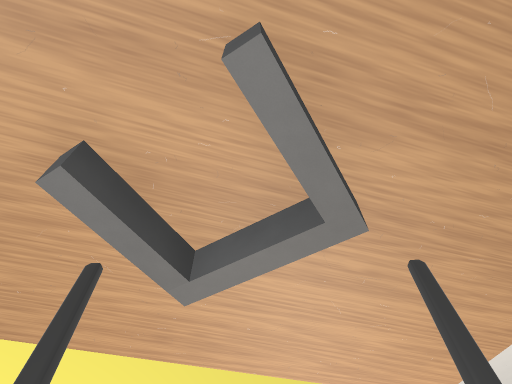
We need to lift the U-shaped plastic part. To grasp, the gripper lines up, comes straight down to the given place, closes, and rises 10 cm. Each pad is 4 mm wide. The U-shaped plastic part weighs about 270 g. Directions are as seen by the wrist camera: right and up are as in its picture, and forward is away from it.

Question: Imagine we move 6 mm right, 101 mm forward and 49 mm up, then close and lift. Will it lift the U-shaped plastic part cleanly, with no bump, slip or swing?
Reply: No
